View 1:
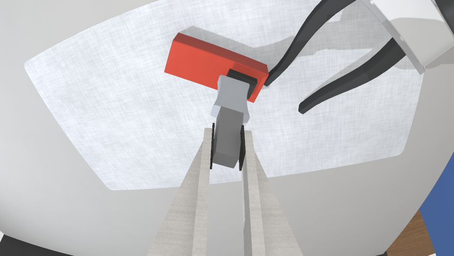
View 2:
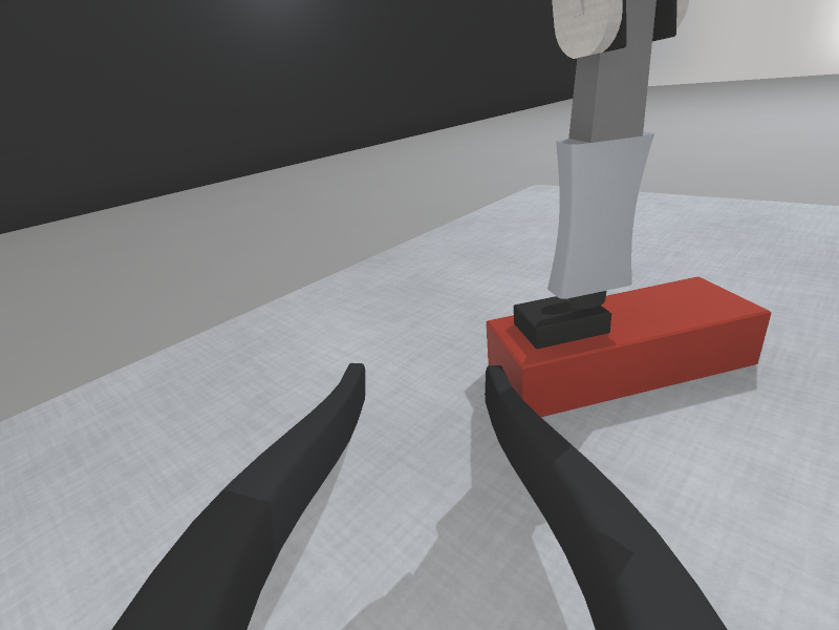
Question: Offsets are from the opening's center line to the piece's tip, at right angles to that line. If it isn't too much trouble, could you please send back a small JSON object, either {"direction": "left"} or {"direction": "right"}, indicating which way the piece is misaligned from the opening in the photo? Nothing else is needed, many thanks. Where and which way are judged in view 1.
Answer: {"direction": "left"}
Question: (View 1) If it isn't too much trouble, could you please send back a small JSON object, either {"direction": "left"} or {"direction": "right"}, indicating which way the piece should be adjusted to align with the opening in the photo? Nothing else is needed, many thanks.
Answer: {"direction": "right"}
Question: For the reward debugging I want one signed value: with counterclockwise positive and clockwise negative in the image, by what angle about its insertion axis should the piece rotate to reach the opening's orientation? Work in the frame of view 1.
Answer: -3°
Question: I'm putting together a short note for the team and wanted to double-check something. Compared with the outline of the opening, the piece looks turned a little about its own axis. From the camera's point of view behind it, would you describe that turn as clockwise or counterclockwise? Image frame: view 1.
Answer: Counterclockwise
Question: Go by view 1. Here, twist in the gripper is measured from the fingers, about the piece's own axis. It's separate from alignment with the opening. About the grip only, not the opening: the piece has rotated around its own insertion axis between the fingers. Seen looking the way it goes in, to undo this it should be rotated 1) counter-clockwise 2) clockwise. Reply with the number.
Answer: 1
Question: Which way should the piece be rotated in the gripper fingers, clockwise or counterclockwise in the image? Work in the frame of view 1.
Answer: Counterclockwise
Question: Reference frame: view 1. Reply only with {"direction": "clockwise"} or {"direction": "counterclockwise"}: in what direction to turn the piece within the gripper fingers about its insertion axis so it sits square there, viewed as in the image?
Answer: {"direction": "counterclockwise"}
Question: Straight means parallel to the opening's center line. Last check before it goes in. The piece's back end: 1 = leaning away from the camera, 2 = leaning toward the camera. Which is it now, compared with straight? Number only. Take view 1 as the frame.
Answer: 2
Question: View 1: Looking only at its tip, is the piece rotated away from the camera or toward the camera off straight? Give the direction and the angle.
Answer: Away from the camera, 2°
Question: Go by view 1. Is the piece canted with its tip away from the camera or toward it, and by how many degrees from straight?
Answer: Tip away from the camera, 2°
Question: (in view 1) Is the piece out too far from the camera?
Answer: No
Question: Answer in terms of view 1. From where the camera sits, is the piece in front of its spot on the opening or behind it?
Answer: in front
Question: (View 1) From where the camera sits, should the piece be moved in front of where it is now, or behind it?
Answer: behind
